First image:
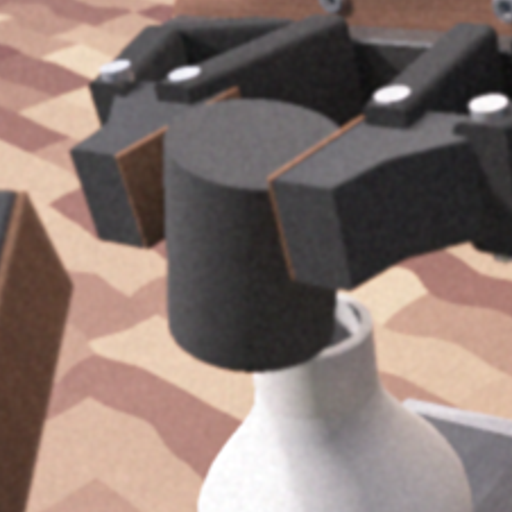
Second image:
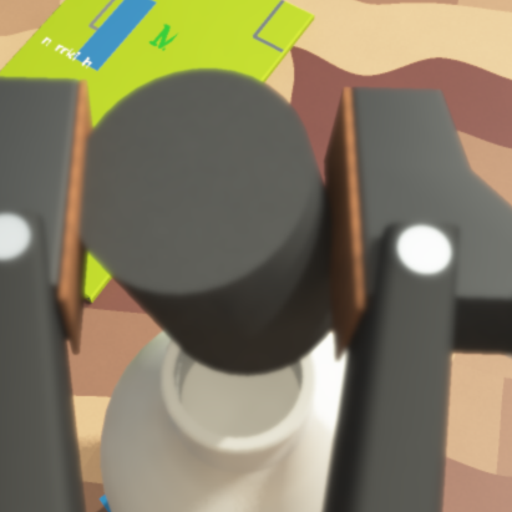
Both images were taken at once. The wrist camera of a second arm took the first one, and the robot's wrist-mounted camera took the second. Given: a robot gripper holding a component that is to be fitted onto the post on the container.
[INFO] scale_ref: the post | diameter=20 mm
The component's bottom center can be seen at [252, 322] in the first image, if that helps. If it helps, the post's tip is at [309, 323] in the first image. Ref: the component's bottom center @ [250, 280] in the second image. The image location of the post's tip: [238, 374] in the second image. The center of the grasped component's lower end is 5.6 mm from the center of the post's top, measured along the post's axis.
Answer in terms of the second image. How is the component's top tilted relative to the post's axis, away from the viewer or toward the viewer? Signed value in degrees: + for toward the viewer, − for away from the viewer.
2.0

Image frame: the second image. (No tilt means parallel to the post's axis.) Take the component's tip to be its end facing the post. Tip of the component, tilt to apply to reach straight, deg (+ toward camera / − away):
2.0°

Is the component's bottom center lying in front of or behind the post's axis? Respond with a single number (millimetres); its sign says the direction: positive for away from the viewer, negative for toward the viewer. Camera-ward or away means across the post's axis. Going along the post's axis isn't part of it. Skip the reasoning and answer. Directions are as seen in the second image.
10

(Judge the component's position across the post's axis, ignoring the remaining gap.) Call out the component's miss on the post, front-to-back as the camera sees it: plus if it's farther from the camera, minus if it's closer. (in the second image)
+10 mm

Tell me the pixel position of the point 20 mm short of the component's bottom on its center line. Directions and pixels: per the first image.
[256, 208]

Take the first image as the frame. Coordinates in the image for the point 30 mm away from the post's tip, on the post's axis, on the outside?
[284, 148]

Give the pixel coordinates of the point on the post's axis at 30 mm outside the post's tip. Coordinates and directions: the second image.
[228, 281]

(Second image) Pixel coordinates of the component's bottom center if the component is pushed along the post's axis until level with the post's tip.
[251, 297]

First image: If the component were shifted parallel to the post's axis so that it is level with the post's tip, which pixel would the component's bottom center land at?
[257, 353]
